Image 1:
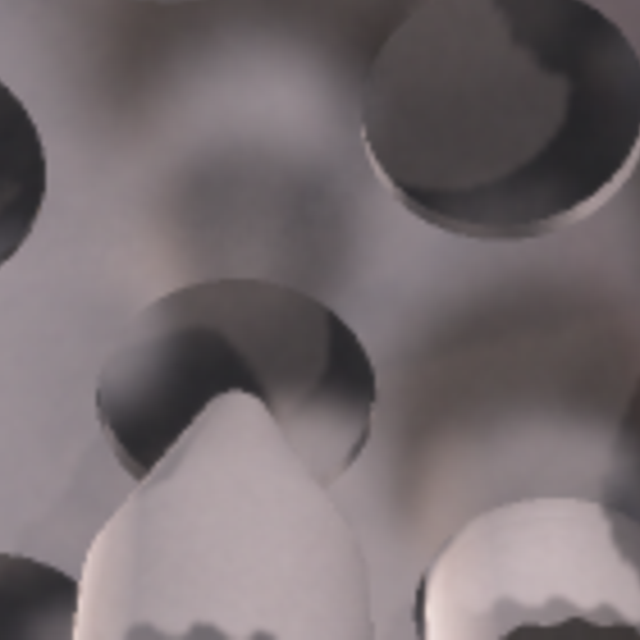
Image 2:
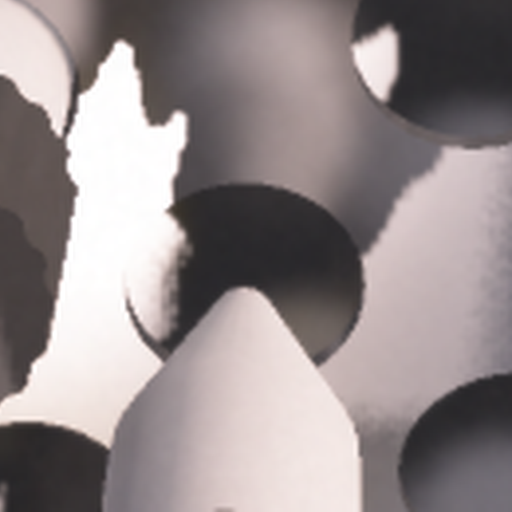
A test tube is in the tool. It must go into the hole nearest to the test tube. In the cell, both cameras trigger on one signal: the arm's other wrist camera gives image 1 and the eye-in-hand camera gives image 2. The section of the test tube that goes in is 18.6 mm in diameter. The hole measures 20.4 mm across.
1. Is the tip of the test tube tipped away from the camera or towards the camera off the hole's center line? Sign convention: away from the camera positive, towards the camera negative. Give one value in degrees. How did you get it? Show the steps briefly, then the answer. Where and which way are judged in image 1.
Tip at (235, 418)
10 mm back along its center line: (230, 518)
If it were straight, that would be at (229, 518)
The difference has a component of 0.2 px towards the camera
At about 12.36 px/mm, that's 0.2 / 12.36 = 0.0 mm
Its back end leans asin(0.0 / 10) = 0° that way
Final answer: 0
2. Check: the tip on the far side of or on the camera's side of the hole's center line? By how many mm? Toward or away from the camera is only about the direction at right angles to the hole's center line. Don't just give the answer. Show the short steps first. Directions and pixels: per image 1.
Image 1: tip at (235, 418), hole at (236, 399)
Image 2: tip at (243, 311), hole at (244, 287)
Let g be the gap along the axis, d the offset away from image 1's camera, and s the offset to the right in image 1
s ≈ 0.0 mm
In image 1 it looks 1.3 mm out along the axis: 0.61 g + 0.79 d = 1.3
In image 2 it looks 1.9 mm out along the axis: 0.61 g - 0.8 d - 0.01 s = 1.9
Solving: g = 2.6 mm, d = -0.4 mm
Final answer: 0.4 mm to the camera's side
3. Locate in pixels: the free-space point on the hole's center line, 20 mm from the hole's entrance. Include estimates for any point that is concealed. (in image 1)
(224, 605)
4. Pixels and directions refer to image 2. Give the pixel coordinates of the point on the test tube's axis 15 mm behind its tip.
(235, 443)
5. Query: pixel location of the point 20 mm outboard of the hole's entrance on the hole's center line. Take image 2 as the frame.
(235, 462)
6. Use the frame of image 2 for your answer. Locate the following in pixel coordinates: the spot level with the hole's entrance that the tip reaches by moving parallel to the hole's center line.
(244, 291)
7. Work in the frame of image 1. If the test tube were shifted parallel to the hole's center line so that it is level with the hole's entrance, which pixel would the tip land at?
(237, 395)
